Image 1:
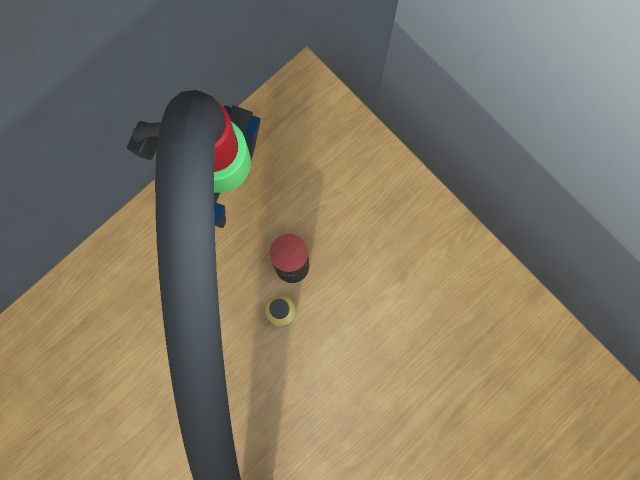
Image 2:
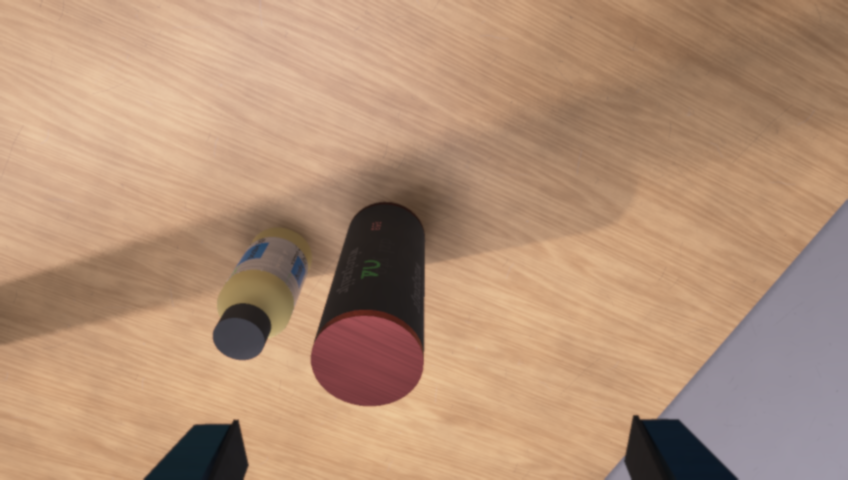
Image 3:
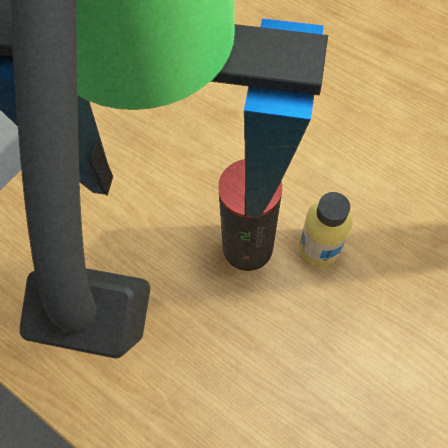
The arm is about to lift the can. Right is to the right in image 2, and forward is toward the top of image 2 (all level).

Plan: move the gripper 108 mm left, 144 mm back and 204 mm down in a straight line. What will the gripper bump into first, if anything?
The can
